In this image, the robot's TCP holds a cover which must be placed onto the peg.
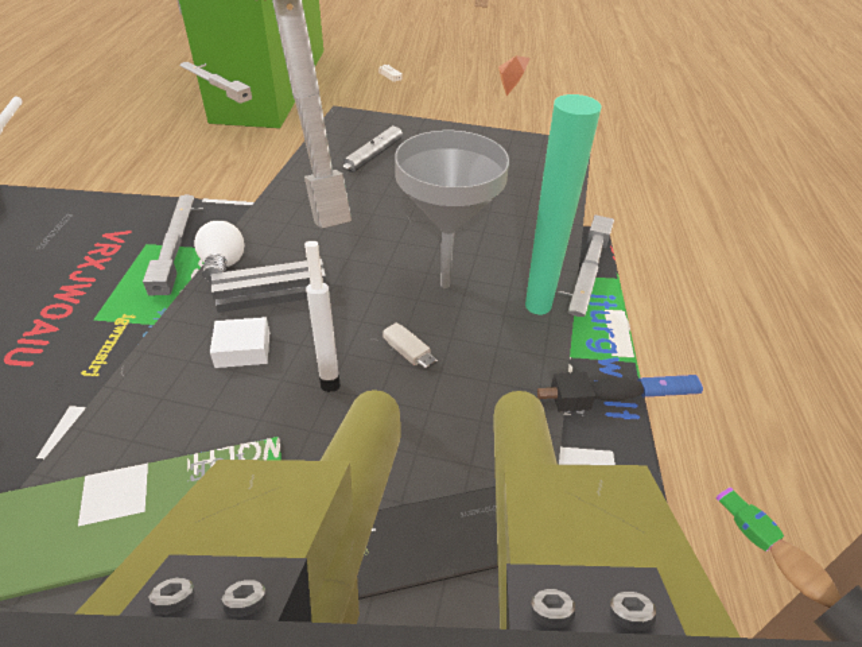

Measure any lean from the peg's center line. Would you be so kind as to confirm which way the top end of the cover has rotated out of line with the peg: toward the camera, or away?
Away
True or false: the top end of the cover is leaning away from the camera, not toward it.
True
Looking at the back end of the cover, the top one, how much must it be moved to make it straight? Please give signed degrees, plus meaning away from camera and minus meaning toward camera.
-19°
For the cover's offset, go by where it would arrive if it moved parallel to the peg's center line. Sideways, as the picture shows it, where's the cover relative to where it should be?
Too far right
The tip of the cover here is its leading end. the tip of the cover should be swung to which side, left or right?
left
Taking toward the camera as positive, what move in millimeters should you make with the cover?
2.1 mm
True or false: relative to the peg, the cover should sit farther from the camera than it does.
False
